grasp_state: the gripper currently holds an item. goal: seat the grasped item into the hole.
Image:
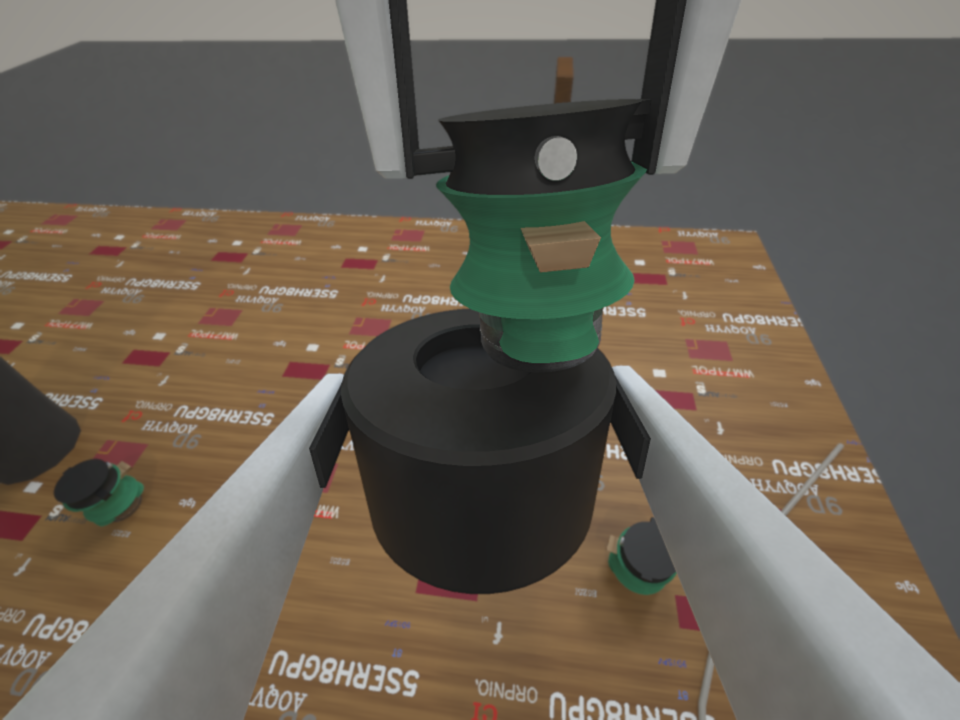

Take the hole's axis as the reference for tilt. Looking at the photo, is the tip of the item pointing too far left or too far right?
It's pointing too far right.

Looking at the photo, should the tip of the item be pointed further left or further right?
It should be pointed further left.

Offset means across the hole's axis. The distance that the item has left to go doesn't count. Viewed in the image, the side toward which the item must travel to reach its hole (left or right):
Left

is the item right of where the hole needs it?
yes

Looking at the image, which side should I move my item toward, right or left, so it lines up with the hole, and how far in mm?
Left, 17.2 mm

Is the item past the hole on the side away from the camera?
No

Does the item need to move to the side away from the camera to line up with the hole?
Yes
